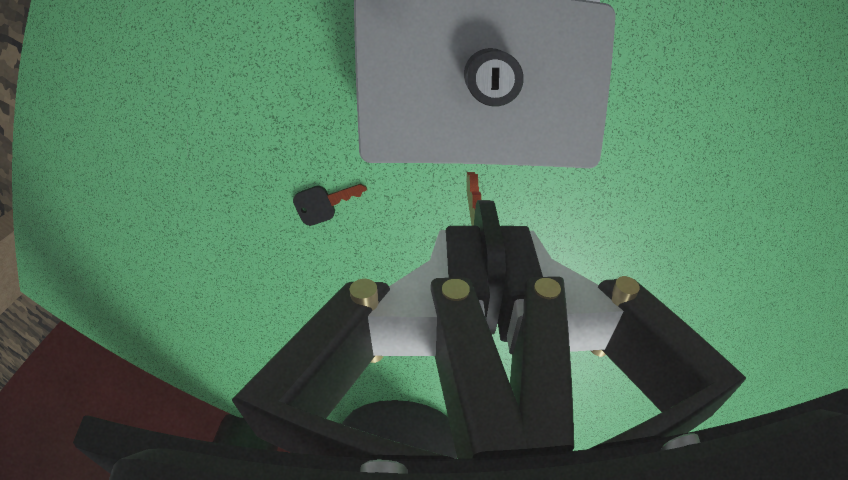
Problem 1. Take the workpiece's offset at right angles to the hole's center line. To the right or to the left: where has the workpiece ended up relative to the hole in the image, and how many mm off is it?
To the left, 10.8 mm

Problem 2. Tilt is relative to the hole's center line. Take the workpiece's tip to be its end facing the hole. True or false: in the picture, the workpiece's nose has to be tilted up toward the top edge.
False

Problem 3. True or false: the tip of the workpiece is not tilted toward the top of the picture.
False

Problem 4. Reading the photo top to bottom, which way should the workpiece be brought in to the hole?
Toward the top

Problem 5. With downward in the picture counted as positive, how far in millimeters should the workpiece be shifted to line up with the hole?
-22.4 mm

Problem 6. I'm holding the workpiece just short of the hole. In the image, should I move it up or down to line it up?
up
